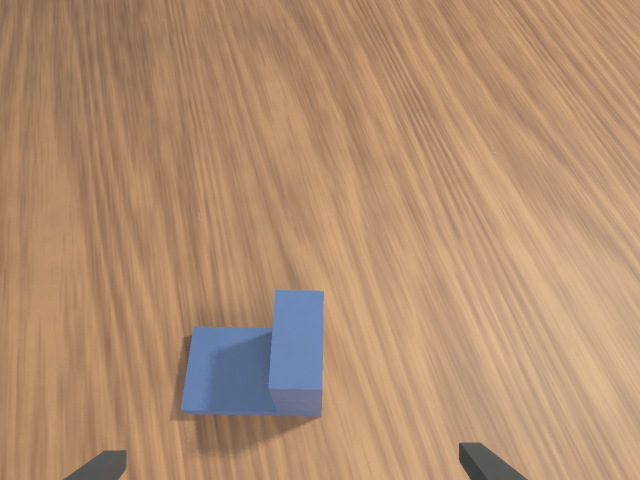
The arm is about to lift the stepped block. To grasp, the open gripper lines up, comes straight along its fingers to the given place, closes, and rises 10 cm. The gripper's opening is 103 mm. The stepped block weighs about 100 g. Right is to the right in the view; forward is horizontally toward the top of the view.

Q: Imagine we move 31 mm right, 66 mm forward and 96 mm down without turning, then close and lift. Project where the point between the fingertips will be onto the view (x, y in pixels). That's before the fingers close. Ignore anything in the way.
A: [361, 343]

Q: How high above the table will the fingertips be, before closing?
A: 33 mm

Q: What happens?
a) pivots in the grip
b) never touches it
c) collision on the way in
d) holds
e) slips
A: d
